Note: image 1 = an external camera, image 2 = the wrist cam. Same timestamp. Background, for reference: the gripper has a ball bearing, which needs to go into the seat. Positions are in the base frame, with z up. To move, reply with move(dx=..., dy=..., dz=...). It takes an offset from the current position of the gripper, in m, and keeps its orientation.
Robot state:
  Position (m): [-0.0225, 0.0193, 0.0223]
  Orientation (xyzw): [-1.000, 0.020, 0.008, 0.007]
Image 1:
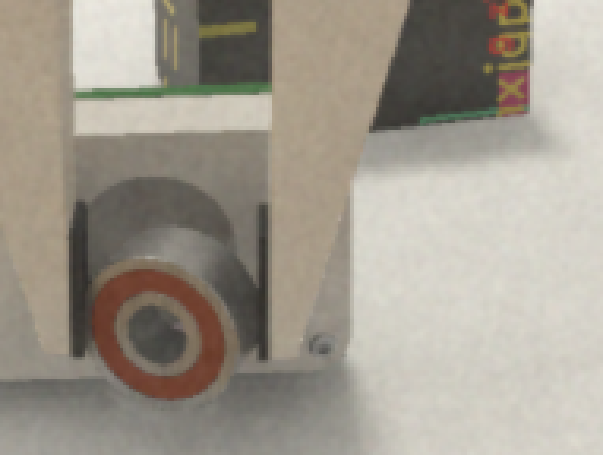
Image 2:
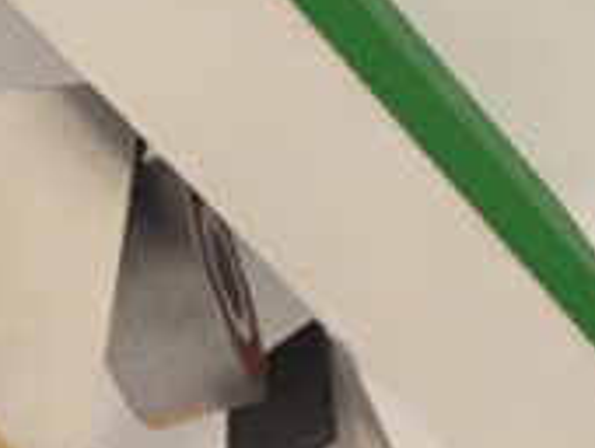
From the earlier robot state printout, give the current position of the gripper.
[-0.0225, 0.0193, 0.0223]
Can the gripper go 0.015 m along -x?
move(dx=-0.0150, dy=0.0000, dz=0.0000)
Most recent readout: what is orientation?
[-1.000, 0.020, 0.008, 0.007]
